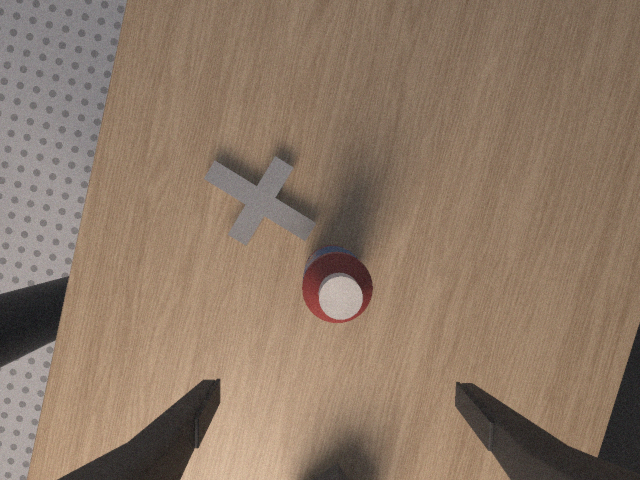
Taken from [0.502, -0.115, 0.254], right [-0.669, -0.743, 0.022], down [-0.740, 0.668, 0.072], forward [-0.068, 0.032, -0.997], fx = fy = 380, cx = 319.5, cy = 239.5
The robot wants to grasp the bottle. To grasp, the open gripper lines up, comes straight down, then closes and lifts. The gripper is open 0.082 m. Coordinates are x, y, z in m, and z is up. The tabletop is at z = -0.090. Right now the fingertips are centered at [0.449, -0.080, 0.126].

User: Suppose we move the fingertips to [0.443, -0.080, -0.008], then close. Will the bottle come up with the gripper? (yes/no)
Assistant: no

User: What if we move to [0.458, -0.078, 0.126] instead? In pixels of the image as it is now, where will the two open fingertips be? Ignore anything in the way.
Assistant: [198, 377] and [433, 380]

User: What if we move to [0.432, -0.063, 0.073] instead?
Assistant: [244, 388] and [411, 391]

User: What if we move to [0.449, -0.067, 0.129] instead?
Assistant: [189, 421] and [429, 423]

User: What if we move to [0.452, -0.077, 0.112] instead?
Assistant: [218, 375] and [431, 378]

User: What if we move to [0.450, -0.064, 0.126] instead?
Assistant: [186, 420] and [420, 422]

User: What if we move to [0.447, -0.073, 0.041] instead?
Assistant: [250, 332] and [393, 334]
